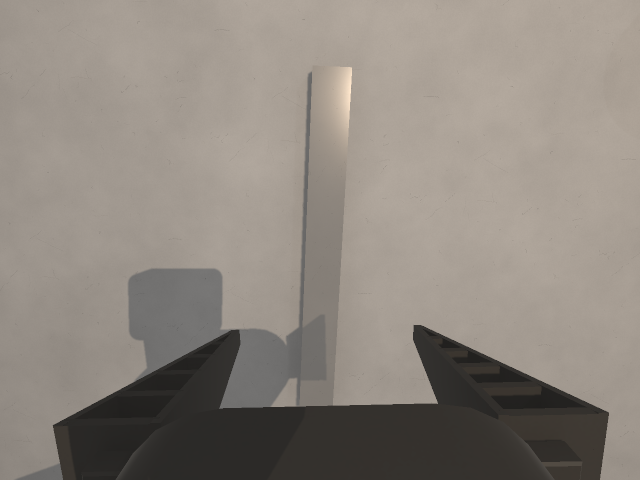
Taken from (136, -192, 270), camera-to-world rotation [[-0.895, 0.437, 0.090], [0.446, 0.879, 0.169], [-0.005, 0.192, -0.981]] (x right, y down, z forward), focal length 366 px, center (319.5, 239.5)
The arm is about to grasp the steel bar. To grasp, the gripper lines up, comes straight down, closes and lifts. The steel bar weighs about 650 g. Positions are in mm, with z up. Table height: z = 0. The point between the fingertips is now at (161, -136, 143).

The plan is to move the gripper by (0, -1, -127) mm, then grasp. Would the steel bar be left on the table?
Yes.

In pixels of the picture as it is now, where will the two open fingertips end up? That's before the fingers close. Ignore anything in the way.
(278, 255) and (369, 253)

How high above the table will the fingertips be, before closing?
16 mm

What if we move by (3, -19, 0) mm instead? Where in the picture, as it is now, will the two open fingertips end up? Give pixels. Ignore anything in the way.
(207, 298) and (384, 293)

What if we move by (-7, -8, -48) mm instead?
(266, 274) and (396, 270)
